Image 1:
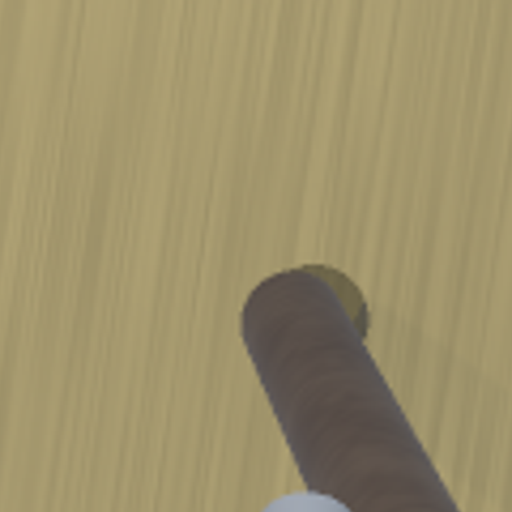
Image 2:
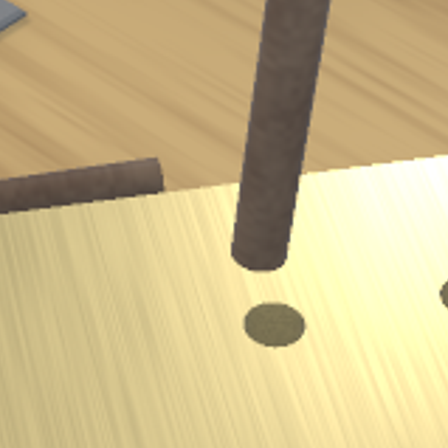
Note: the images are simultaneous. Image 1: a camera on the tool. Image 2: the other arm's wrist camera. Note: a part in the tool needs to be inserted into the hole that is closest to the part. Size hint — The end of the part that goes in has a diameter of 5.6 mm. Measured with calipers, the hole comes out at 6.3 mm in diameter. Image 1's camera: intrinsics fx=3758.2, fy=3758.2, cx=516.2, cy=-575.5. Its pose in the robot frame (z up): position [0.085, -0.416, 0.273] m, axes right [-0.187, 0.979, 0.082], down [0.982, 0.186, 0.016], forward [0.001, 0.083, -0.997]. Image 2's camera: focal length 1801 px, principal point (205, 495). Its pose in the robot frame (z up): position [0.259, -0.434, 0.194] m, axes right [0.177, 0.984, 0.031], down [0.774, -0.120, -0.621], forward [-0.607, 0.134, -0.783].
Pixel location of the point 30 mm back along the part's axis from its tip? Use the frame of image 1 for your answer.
(361, 463)

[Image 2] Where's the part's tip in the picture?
(258, 253)

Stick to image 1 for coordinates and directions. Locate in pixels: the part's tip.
(292, 322)

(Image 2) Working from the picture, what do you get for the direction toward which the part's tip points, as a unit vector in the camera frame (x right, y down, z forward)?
[-0.10, 0.67, 0.74]

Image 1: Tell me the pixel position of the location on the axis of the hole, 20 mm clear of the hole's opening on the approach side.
(323, 420)

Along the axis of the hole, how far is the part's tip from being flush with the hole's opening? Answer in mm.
8 mm

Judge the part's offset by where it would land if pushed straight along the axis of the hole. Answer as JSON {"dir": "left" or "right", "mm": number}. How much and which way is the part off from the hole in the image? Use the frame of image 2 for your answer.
{"dir": "left", "mm": 2}

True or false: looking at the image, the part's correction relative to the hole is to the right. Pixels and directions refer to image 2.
True

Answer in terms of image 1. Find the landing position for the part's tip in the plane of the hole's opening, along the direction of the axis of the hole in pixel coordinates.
(288, 284)

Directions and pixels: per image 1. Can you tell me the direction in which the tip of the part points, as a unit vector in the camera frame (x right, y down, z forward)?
[-0.17, 0.02, 0.99]

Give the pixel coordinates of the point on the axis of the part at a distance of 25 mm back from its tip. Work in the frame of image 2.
(292, 34)

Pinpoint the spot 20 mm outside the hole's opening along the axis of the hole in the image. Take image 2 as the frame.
(287, 173)

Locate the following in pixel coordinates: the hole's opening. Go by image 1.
(312, 320)

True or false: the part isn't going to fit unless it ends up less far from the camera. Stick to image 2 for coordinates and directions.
True

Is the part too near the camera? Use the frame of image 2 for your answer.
No

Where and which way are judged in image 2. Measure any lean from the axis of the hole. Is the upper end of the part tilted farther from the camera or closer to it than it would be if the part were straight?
farther

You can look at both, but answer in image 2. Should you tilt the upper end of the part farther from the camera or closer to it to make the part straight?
closer

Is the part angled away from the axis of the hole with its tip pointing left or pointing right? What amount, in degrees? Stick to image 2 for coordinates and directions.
Left, 4 deg

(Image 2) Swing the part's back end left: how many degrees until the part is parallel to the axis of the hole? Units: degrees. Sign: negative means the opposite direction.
4

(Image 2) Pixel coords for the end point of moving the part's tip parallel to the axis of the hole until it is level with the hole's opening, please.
(254, 313)

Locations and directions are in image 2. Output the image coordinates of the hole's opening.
(274, 324)

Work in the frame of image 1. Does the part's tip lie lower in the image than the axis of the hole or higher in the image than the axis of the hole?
Higher

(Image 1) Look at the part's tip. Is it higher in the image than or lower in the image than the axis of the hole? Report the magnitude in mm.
Higher, 2 mm
